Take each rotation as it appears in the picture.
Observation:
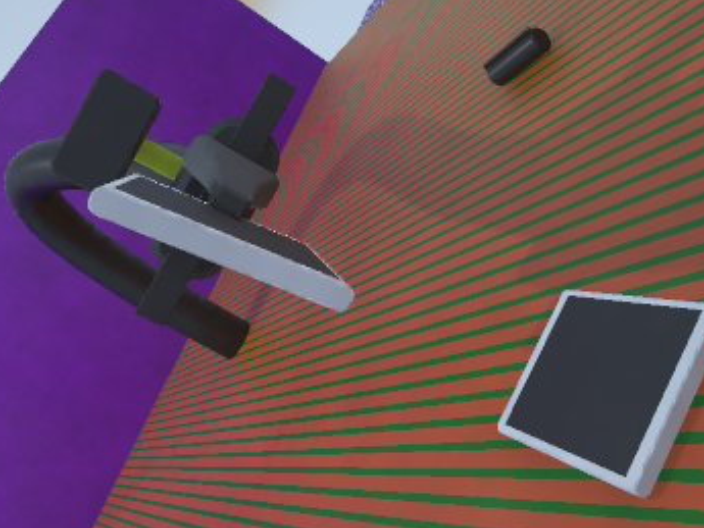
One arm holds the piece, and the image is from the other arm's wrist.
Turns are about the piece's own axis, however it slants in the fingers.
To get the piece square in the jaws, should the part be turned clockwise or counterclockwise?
clockwise

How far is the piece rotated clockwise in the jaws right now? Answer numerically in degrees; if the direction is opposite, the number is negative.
-6.4
